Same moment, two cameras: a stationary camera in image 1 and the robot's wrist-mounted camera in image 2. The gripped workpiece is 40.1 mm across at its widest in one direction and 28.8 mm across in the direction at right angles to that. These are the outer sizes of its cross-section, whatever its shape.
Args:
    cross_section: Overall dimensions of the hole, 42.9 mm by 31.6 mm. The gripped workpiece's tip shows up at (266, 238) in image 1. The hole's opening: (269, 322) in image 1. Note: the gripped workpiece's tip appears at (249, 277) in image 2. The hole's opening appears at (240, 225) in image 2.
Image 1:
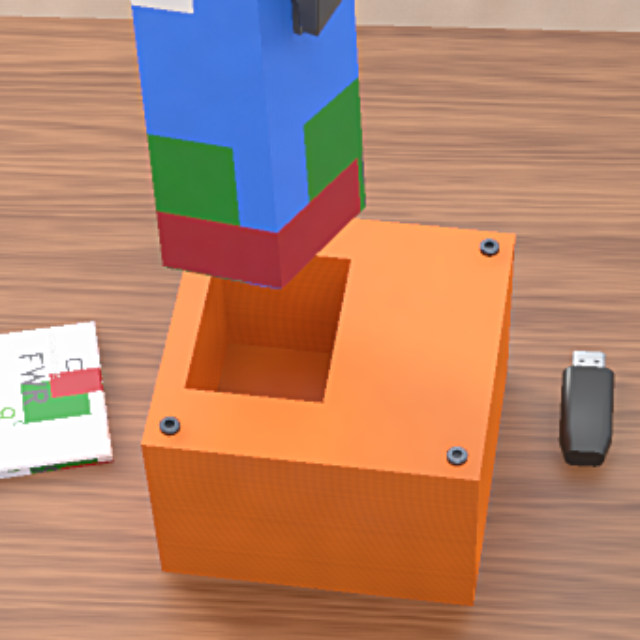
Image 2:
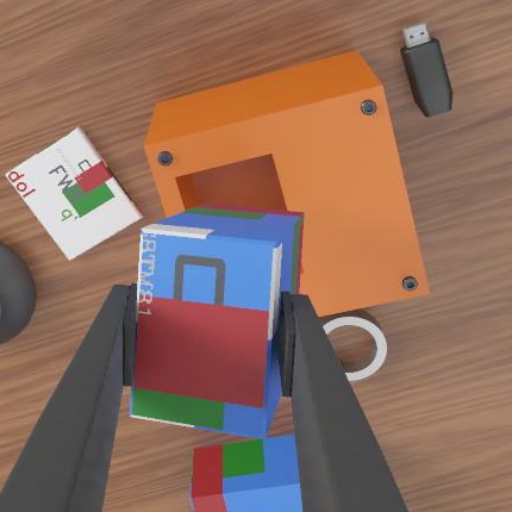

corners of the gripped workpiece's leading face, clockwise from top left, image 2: (206, 205), (301, 214), (293, 350), (198, 337)
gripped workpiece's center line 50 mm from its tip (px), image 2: (217, 313)
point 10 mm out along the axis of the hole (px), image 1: (267, 293)
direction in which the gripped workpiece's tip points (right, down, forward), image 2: [0.28, 0.02, 0.96]
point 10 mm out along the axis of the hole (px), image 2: (240, 239)
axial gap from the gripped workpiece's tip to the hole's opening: 30.8 mm
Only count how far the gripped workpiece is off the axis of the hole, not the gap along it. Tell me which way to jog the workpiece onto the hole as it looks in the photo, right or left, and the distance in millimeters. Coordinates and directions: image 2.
Left, 1.9 millimeters
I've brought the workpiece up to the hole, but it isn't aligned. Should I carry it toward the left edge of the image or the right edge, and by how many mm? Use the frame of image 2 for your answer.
The left edge, 1.9 mm
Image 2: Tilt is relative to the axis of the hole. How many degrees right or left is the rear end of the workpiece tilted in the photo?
9° left.
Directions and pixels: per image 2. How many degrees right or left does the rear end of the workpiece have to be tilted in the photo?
9° right.
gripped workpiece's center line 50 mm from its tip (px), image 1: (246, 16)
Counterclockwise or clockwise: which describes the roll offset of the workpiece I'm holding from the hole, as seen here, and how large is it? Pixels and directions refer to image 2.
Clockwise, 17°.
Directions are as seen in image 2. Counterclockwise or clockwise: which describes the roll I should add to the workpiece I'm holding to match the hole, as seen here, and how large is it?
Counterclockwise, 17°.
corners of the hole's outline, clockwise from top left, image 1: (217, 245), (351, 258), (323, 403), (184, 388)
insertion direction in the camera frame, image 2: [0.11, -0.30, 0.95]
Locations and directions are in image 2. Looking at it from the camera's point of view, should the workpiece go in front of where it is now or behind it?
front
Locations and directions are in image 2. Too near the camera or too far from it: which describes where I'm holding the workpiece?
Too far from it.
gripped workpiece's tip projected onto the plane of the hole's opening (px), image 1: (273, 331)
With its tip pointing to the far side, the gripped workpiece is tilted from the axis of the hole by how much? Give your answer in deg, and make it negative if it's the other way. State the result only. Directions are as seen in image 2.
19
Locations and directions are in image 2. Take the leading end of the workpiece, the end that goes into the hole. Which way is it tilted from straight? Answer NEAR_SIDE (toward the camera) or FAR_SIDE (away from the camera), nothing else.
FAR_SIDE
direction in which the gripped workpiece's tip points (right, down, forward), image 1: [0.06, 0.79, 0.61]
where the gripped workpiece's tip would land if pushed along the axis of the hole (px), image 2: (246, 231)
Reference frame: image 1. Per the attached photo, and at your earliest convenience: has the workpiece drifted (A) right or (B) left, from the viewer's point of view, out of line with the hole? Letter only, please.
A
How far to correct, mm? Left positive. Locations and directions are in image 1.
0.8 mm
